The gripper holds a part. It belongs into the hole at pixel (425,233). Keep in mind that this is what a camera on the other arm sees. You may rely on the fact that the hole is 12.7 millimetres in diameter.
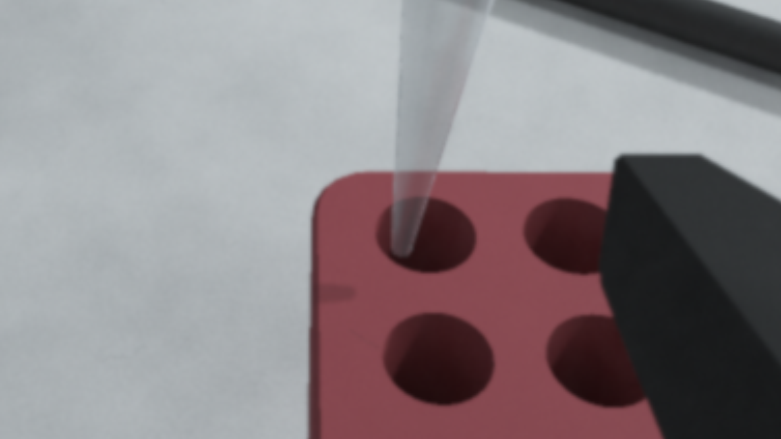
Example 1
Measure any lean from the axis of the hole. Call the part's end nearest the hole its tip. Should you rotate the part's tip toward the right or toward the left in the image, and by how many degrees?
Toward the right, 3°
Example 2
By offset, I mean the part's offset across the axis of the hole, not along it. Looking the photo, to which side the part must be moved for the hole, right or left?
Right
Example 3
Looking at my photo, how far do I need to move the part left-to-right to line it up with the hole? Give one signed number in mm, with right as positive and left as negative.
+3 mm
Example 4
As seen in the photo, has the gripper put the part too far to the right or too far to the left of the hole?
It has put it too far to the left.
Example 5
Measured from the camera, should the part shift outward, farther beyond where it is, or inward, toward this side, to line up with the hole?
Outward
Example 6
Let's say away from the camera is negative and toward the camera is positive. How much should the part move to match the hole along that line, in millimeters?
-10 mm
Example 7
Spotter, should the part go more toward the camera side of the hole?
No
